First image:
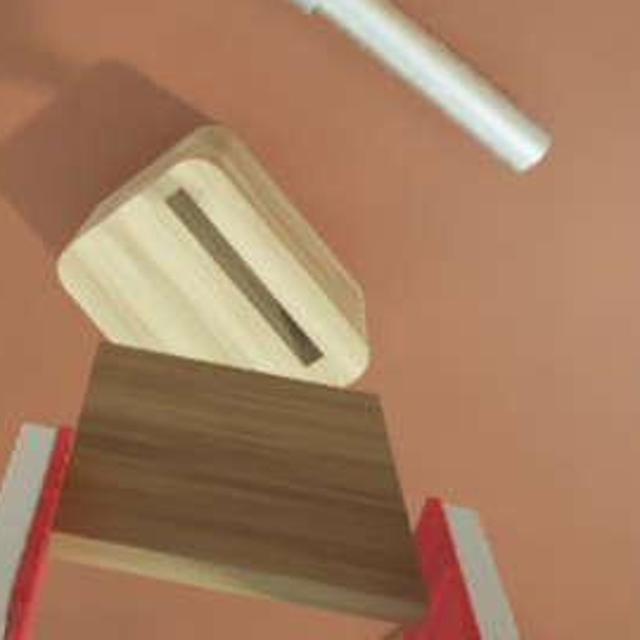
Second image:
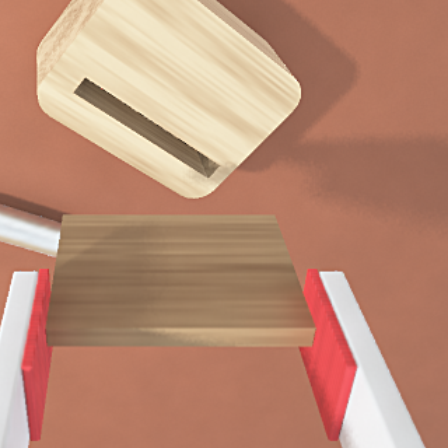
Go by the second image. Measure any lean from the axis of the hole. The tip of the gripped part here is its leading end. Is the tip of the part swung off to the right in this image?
Yes.
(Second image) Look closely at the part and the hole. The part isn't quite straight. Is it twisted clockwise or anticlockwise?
anticlockwise
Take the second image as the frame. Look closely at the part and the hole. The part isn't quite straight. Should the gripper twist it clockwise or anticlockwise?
clockwise
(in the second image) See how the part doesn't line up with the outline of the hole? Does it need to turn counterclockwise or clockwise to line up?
clockwise
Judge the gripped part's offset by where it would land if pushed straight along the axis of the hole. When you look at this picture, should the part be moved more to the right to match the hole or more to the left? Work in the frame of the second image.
right
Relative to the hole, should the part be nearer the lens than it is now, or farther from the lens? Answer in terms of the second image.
Nearer
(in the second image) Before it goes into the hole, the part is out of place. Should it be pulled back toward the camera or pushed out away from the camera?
Pulled back
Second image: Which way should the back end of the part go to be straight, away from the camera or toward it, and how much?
Away from the camera, 7 degrees.
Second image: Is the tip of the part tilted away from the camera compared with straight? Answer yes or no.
yes
